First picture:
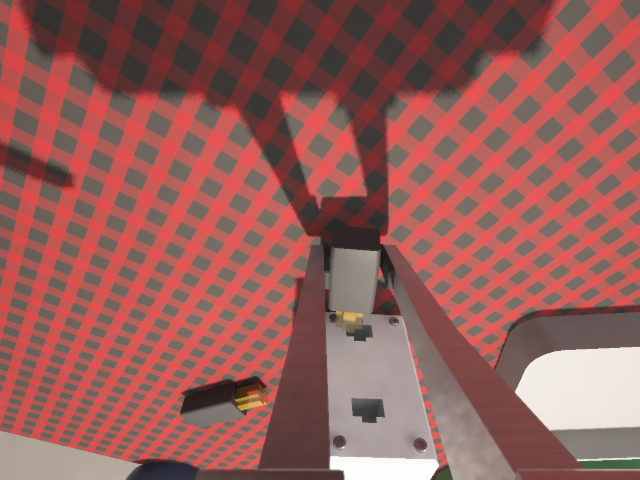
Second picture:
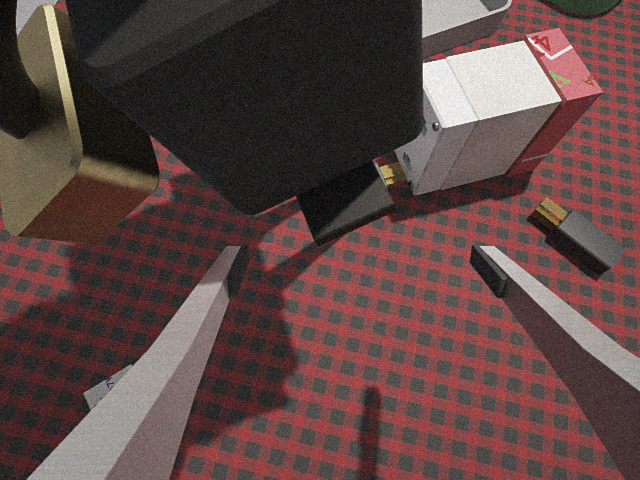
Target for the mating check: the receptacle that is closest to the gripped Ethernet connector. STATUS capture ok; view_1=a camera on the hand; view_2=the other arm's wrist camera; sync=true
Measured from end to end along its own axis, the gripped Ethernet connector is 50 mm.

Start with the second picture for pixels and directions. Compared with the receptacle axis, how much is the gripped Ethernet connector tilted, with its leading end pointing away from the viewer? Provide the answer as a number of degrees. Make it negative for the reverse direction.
6
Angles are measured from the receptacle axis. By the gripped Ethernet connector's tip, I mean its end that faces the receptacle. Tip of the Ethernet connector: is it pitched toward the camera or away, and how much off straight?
Away, 6°
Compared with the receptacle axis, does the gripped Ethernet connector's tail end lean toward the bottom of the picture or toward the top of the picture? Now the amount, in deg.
Down, 2°
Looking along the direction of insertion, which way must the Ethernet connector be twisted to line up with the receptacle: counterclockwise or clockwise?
counterclockwise
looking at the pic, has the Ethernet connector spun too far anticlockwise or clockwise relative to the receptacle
clockwise
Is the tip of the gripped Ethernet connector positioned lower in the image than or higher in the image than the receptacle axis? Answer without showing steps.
Lower
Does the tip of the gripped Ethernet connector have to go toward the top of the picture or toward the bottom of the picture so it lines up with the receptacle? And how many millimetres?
Up, 4.8 mm
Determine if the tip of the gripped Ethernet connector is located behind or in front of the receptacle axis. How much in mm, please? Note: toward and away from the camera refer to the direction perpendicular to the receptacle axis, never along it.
In front, 1.9 mm
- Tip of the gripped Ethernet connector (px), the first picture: (349, 322)
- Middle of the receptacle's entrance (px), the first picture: (359, 330)
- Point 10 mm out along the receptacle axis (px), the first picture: (362, 315)
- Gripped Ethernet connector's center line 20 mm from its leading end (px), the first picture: (351, 292)
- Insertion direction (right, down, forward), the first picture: [-0.08, 0.80, 0.60]
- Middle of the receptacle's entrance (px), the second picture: (407, 162)
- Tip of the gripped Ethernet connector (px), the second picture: (402, 172)
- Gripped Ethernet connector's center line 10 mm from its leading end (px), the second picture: (387, 176)
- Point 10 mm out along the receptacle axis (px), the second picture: (391, 166)
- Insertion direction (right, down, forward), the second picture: [0.96, -0.25, 0.13]
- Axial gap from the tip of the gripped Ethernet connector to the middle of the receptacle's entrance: 4.7 mm
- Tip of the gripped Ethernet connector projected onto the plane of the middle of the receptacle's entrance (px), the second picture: (410, 170)
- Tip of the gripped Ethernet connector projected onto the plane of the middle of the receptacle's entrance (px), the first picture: (347, 329)
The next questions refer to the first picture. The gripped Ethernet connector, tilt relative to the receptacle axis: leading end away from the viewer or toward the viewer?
Away
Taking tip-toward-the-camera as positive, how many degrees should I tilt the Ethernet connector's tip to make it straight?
5 degrees
